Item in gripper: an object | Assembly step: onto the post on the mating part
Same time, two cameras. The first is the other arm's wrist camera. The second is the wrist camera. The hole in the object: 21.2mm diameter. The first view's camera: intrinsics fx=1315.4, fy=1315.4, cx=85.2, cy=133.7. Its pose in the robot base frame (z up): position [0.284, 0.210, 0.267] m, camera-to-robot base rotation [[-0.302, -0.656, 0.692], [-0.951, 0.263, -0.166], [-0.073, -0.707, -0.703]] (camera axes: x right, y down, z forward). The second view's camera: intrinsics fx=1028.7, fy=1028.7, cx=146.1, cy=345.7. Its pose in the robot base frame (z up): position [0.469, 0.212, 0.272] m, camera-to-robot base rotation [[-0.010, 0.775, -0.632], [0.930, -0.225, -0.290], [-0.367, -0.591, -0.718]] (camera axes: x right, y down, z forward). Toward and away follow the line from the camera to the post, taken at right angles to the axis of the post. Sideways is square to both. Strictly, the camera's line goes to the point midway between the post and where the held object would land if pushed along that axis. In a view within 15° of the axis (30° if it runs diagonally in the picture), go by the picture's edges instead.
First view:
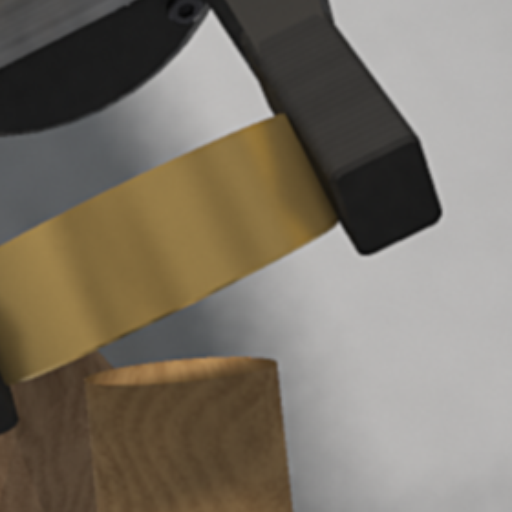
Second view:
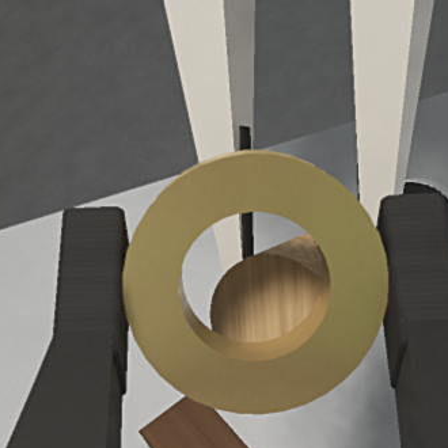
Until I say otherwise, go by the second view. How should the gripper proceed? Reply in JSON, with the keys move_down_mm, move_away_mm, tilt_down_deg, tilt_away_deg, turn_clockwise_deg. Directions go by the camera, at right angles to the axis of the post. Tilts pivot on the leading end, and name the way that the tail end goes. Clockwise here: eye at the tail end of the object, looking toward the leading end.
{"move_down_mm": 7.4, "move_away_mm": 3.8, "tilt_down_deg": -10, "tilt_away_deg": 18, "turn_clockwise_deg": 0}
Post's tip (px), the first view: (180, 370)
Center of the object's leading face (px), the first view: (173, 304)
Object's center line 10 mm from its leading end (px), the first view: (129, 214)
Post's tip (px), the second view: (270, 318)
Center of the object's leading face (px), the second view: (252, 274)
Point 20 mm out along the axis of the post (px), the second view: (226, 345)
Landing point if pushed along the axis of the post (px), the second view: (267, 266)
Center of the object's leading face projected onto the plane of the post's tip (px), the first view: (180, 379)
